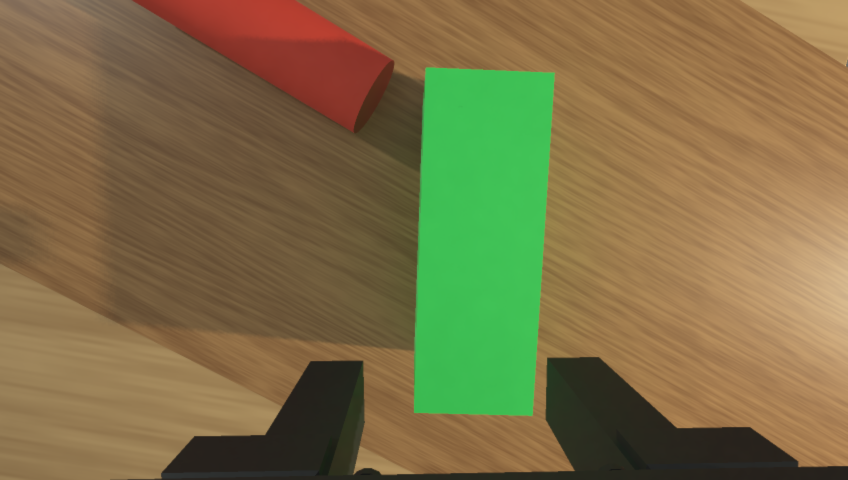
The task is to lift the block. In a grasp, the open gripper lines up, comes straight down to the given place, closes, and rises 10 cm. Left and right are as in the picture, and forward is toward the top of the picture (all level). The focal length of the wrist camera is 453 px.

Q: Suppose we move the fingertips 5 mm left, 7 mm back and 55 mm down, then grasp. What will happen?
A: A finger hits the block on the way in.

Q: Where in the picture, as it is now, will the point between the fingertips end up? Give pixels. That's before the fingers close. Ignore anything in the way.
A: [430, 343]

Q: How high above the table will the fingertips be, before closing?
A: 31 mm
